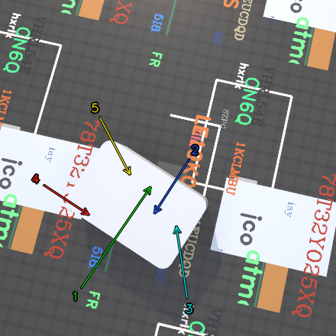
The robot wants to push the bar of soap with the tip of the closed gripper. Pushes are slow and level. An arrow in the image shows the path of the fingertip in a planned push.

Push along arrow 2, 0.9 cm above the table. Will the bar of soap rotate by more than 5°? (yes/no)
yes
